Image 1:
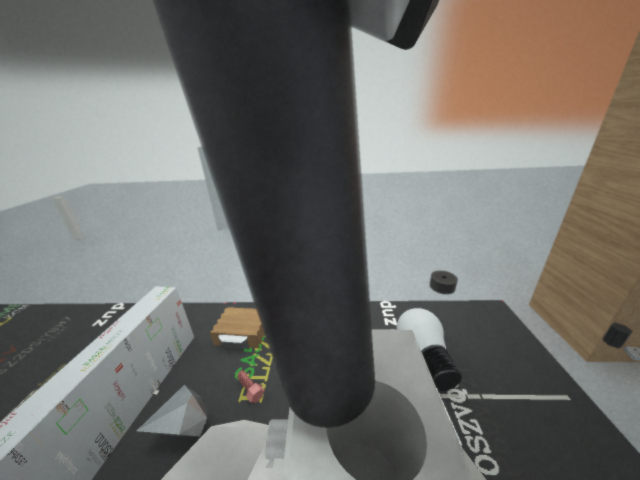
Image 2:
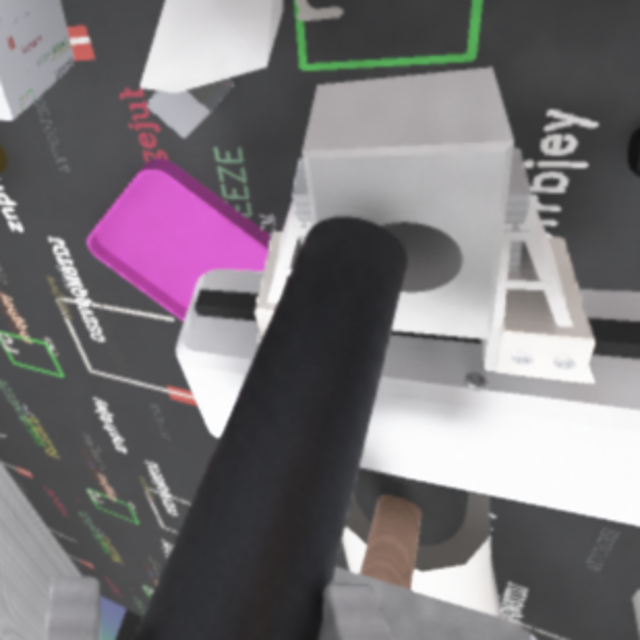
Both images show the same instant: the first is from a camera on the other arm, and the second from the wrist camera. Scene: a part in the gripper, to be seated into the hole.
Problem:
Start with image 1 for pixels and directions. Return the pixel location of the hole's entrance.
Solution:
(375, 425)
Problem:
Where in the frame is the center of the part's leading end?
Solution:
(330, 382)
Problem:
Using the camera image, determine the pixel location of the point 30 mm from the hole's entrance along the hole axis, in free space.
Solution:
(395, 321)
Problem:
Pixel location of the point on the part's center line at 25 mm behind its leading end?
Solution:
(313, 299)
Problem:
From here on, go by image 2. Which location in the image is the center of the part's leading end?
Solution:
(355, 247)
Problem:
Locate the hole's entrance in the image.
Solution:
(406, 258)
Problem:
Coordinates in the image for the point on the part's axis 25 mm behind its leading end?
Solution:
(325, 336)
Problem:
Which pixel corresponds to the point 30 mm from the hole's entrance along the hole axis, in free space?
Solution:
(408, 373)
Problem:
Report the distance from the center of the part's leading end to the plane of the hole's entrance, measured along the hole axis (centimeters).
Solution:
0.4 cm
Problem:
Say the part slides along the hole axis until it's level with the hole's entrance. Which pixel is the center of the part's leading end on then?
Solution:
(356, 234)
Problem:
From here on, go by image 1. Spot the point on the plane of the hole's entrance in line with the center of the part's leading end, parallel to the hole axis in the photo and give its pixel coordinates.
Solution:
(329, 394)
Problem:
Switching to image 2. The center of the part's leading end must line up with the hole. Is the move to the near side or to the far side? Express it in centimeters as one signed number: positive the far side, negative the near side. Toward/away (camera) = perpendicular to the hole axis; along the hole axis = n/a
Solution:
0.6
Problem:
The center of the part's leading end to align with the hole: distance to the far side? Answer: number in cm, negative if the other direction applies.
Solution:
0.6
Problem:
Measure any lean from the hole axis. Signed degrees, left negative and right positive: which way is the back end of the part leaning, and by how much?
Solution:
-9°
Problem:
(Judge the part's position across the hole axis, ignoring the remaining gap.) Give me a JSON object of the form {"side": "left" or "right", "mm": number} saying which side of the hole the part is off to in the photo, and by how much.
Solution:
{"side": "left", "mm": 10}
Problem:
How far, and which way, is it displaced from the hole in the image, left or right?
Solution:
10 mm left
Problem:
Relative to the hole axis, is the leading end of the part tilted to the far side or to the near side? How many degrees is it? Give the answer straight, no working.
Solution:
Near side, 1°
